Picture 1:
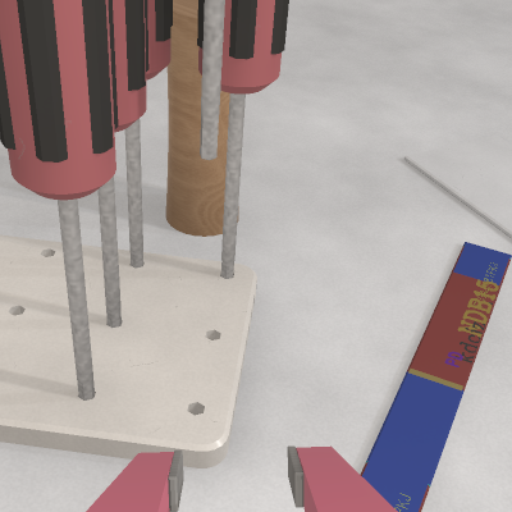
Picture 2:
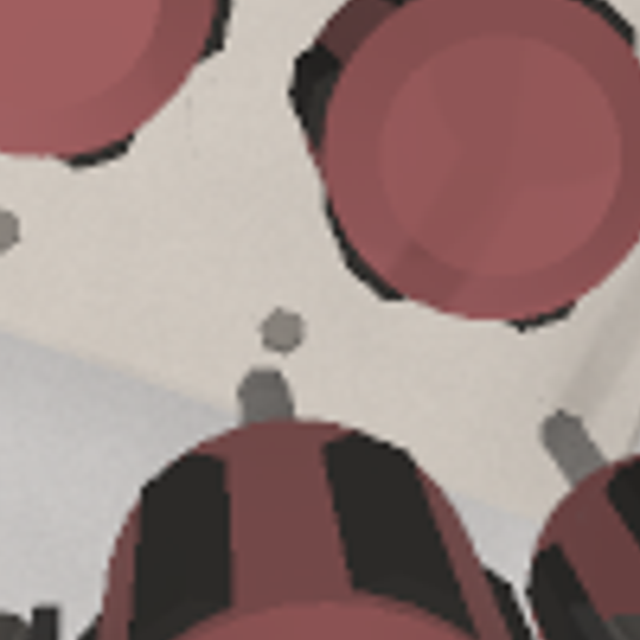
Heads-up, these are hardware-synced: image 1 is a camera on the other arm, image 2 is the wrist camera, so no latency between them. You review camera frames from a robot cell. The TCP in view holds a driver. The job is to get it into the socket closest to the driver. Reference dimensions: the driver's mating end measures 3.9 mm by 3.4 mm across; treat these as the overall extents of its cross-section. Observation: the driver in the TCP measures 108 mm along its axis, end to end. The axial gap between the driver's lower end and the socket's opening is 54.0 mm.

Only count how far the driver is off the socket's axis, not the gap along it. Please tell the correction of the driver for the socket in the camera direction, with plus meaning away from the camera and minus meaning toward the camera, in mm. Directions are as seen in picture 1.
+3.7 mm
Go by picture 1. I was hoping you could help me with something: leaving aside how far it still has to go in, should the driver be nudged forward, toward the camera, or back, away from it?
back
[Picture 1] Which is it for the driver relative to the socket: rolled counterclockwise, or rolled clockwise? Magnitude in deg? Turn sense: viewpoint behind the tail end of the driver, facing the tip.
Unclear from this view: probably between 3° counterclockwise and 35° counterclockwise. I'd look again from closer, or from another side.
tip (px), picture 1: [208, 156]
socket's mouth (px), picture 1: [213, 335]
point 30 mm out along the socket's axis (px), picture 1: [217, 240]
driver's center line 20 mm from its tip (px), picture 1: [212, 65]
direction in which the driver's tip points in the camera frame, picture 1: [-0.07, 0.75, 0.66]
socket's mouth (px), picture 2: [282, 331]
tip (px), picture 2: [264, 388]
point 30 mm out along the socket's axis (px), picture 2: [293, 384]
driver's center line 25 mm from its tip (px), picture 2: [272, 454]
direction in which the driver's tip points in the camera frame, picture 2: [0.00, -0.27, 0.96]
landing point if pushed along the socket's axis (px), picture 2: [250, 291]
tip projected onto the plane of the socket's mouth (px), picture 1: [201, 343]
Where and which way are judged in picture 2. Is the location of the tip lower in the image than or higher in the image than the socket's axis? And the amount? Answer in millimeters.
3.7 mm higher
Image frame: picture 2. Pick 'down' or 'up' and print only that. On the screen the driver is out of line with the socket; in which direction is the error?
up
